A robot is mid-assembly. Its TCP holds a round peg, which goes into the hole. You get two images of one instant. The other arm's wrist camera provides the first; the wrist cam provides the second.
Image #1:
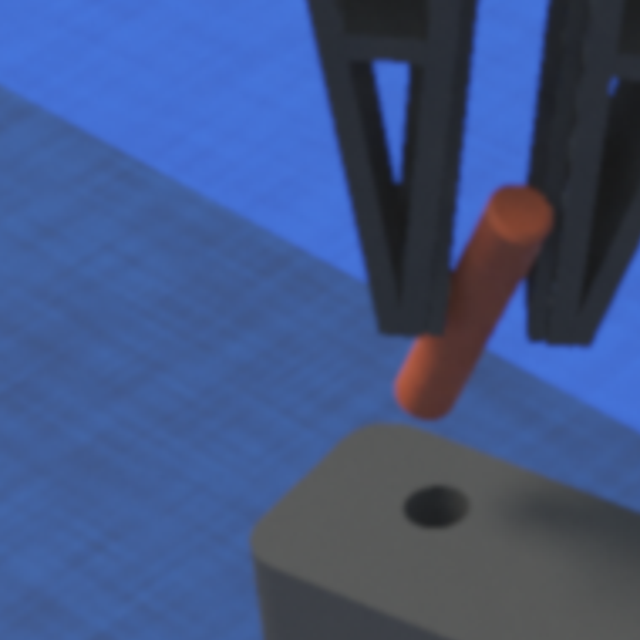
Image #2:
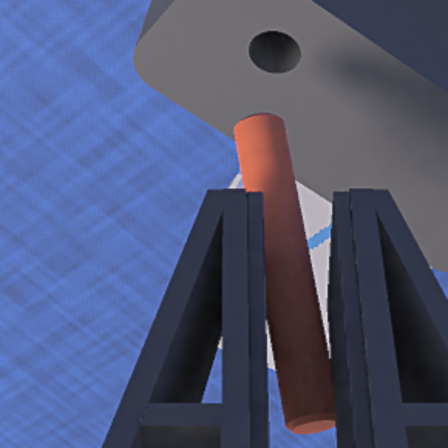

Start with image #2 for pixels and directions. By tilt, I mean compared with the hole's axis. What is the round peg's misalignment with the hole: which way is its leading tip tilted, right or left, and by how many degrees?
Left, 20 degrees
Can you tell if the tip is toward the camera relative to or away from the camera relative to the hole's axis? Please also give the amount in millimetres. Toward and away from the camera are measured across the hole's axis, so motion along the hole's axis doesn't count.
0 mm
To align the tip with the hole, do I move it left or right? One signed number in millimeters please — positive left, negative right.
0
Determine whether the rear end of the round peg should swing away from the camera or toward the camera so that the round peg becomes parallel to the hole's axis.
toward
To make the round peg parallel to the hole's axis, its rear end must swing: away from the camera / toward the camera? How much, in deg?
toward, 22 degrees
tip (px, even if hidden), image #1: [424, 395]
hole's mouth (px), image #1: [436, 507]
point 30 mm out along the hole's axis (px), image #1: [411, 221]
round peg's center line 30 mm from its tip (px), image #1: [515, 220]
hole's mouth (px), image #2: [274, 52]
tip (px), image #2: [258, 122]
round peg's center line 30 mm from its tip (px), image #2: [311, 409]
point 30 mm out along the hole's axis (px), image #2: [234, 242]
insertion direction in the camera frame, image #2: [0.15, -0.58, 0.80]
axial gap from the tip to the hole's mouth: 12 mm
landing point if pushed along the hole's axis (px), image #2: [273, 52]
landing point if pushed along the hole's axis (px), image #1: [434, 507]
